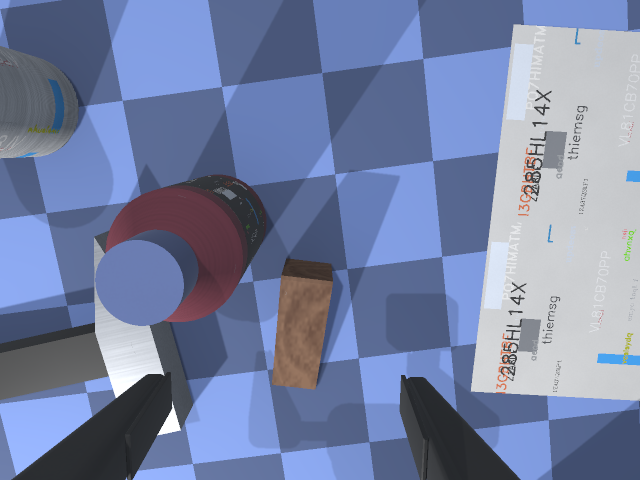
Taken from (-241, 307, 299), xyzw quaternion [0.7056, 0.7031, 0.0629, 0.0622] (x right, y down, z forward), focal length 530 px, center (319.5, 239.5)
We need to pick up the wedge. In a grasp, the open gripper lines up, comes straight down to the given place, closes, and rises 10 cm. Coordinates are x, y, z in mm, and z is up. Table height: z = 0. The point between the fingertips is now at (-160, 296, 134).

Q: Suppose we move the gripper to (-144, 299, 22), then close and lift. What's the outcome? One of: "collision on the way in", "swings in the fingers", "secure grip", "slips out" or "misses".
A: secure grip
